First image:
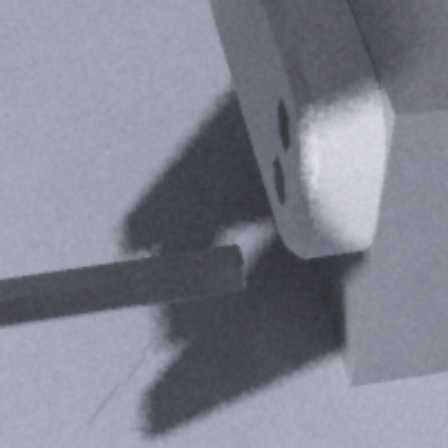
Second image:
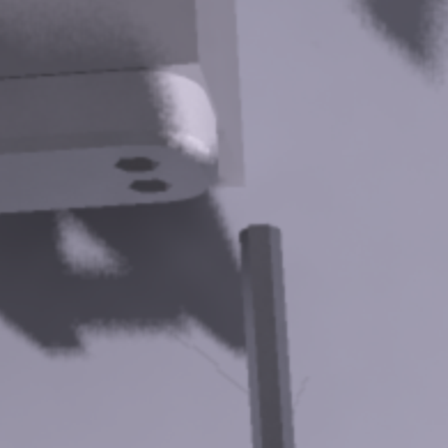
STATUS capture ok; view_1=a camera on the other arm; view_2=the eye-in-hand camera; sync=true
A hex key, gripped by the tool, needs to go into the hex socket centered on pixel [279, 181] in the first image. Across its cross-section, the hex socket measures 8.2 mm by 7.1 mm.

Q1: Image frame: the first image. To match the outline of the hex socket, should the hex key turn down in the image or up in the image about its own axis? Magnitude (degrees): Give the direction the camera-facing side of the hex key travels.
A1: 3° up
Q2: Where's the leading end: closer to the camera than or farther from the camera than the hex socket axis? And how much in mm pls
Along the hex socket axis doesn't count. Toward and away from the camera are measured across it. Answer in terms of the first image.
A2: 16 mm closer
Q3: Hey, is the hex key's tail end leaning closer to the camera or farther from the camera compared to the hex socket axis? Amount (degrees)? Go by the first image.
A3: 0°
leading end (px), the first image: [241, 268]
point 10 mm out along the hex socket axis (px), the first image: [215, 190]
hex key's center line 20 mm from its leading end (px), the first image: [100, 289]
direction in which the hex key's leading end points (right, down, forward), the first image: [0.98, -0.16, 0.13]
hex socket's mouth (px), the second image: [150, 186]
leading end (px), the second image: [259, 228]
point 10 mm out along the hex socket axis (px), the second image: [153, 241]
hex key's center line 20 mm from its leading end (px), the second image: [266, 341]
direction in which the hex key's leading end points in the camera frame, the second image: [-0.07, -1.00, 0.06]
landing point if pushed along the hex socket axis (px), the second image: [256, 170]
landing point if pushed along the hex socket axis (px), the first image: [312, 257]
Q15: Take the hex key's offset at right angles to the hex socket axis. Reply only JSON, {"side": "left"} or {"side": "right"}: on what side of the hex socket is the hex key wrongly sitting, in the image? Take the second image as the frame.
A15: {"side": "right"}
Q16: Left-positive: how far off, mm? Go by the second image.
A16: -19 mm
